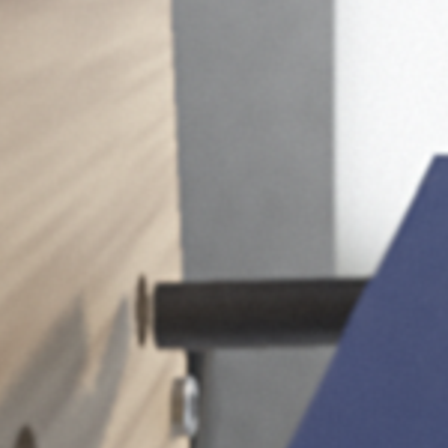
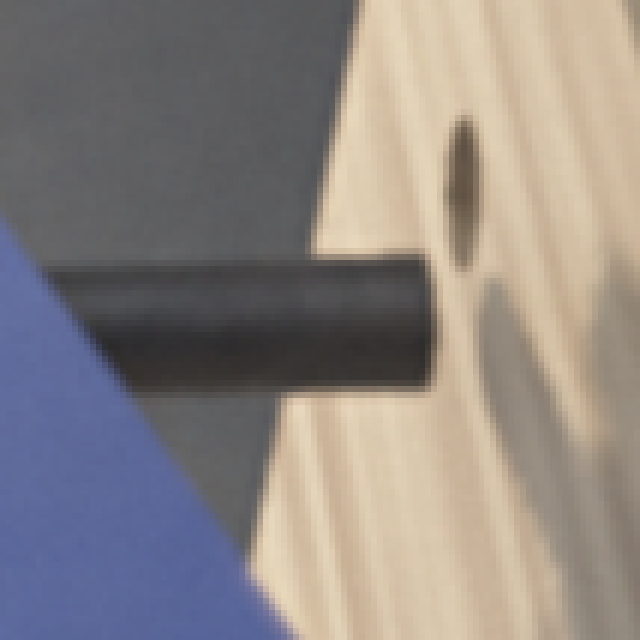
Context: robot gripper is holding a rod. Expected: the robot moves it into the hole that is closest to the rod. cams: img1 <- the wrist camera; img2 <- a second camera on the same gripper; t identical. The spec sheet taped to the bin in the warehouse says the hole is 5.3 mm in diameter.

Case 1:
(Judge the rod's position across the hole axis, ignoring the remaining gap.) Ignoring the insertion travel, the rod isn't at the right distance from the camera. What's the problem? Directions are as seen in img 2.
It's too close to the camera.
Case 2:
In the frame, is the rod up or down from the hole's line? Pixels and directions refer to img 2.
It's down from the line in the frame.
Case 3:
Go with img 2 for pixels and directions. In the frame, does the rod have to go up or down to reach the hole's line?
It has to go up in the frame.
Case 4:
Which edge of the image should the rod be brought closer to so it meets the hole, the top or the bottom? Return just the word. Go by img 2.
top
